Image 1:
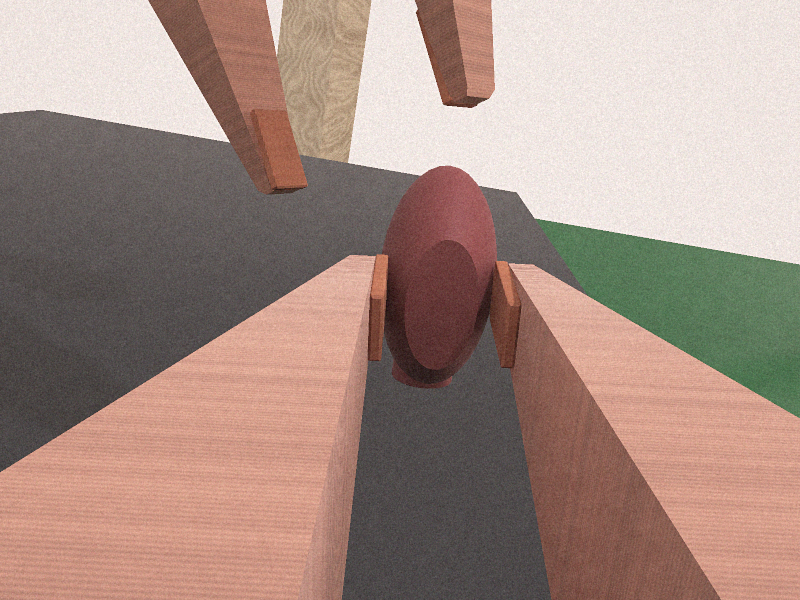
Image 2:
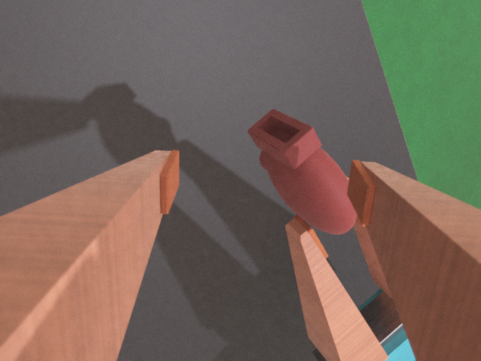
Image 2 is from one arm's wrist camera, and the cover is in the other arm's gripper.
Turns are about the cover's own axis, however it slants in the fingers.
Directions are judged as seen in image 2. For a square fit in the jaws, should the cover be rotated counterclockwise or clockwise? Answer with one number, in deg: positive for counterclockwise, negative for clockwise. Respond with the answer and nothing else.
-3

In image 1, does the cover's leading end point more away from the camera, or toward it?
away
